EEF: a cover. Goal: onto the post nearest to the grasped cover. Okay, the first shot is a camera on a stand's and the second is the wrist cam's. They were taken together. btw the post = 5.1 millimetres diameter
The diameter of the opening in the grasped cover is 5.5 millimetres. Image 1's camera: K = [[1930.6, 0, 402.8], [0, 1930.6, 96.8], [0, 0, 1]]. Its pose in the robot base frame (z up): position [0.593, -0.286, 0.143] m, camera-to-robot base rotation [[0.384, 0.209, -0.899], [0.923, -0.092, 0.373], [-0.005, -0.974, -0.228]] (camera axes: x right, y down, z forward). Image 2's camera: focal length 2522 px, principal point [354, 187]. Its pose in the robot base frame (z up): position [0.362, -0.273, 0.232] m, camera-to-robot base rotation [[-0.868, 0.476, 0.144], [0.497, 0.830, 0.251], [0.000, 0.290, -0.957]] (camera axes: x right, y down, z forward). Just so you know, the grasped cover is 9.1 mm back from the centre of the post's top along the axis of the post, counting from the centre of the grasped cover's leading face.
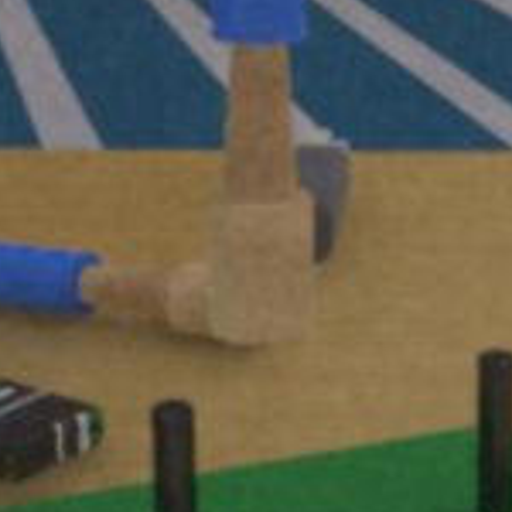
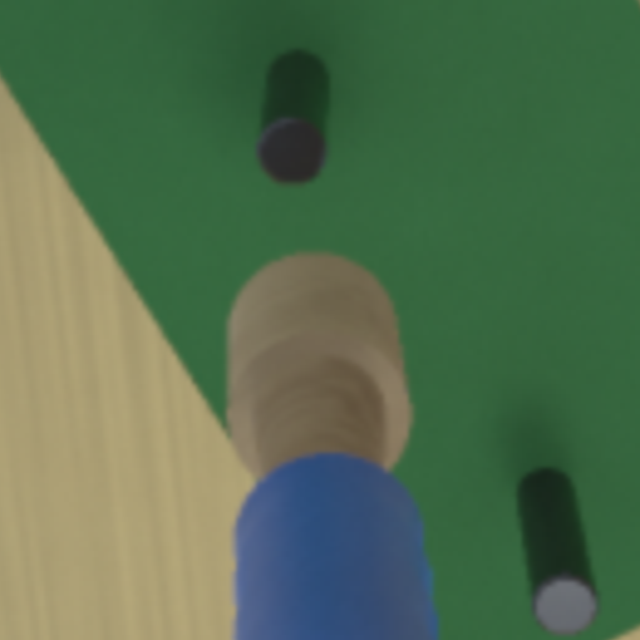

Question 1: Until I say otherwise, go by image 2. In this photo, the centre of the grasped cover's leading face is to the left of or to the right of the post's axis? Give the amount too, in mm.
right, 2.3 mm

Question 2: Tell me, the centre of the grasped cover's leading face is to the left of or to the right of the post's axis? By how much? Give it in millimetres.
right, 2.3 mm

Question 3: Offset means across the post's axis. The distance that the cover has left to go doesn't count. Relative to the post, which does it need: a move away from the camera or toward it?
toward

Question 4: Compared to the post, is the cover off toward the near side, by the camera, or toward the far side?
Toward the far side, 10.1 mm.

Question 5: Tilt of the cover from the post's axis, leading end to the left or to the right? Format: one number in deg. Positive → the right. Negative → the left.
-2.5

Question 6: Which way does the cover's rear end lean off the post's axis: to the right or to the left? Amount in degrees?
right, 2.5 degrees
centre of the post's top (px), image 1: [172, 406]
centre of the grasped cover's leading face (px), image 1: [260, 329]
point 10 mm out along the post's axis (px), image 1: [169, 323]
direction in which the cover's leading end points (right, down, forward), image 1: [-0.01, 0.98, 0.19]
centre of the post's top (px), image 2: [291, 153]
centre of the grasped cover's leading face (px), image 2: [312, 330]
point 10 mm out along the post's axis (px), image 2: [288, 193]
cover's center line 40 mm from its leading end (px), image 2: [332, 589]
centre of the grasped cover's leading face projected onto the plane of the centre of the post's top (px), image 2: [314, 287]
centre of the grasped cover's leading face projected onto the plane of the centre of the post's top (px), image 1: [262, 404]

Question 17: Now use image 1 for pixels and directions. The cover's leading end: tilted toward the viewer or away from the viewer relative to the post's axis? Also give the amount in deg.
toward, 2.3 degrees

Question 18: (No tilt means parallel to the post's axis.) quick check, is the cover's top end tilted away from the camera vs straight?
yes
